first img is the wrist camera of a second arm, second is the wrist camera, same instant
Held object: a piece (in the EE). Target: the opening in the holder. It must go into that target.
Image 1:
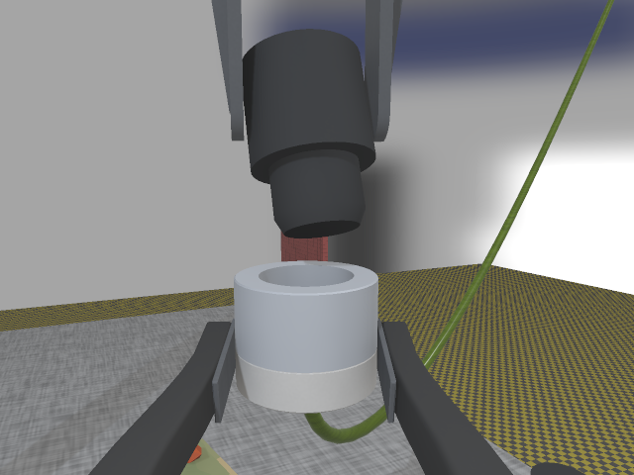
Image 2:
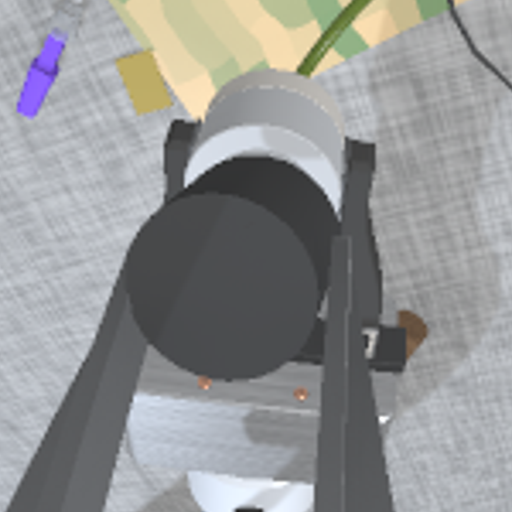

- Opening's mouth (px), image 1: (306, 274)
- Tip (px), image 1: (322, 230)
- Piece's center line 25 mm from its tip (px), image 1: (311, 149)
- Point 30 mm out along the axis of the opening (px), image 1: (305, 169)
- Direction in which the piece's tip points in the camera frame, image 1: [0.12, 0.97, -0.20]
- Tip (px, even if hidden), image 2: (274, 213)
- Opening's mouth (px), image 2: (261, 193)
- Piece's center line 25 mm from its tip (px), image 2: (251, 245)
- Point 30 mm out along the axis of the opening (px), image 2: (246, 268)
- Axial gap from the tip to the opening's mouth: 12.4 mm
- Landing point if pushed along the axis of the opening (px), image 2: (279, 184)
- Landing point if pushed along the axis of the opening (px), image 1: (321, 272)
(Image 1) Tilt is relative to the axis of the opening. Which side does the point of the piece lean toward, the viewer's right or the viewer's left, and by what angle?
The viewer's right, 7.1°
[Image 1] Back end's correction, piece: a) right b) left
a
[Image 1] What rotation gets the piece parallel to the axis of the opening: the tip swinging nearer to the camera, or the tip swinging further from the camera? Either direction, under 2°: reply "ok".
Further
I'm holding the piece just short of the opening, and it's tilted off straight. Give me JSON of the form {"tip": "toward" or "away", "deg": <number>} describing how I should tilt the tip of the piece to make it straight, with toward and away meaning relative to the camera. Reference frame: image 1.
{"tip": "away", "deg": 19.6}
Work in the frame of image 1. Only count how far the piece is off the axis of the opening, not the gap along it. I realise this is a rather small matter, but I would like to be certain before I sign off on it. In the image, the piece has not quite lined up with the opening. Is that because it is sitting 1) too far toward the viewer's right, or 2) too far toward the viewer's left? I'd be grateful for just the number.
1
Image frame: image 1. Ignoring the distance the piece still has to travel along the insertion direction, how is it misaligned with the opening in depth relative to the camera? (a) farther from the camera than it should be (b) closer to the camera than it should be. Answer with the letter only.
a
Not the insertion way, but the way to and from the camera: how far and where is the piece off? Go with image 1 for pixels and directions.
3.6 mm too far from the camera
